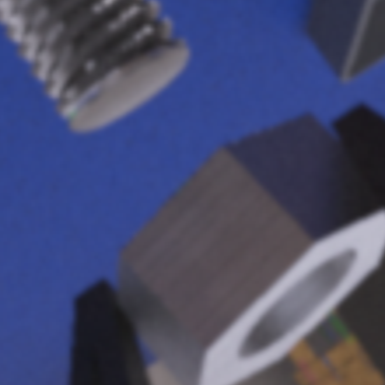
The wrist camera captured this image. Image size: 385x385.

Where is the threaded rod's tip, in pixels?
[131, 92]
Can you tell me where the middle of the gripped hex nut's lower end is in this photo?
[209, 211]
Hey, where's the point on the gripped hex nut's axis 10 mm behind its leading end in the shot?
[273, 279]
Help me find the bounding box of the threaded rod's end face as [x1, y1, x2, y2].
[74, 52, 187, 131]
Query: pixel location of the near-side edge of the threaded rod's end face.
[122, 79]
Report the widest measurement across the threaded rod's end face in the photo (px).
134
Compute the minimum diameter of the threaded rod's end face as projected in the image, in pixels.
30
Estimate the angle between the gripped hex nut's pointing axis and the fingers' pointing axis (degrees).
45
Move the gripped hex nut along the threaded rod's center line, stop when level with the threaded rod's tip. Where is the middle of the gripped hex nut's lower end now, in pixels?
[130, 93]
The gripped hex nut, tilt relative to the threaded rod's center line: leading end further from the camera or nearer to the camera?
further
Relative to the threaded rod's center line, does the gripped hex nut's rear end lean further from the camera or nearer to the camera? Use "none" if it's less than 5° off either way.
nearer
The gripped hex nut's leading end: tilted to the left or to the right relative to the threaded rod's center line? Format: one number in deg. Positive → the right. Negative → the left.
-9
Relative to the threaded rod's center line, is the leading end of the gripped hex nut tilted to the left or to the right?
left
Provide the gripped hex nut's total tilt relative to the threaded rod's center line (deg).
13
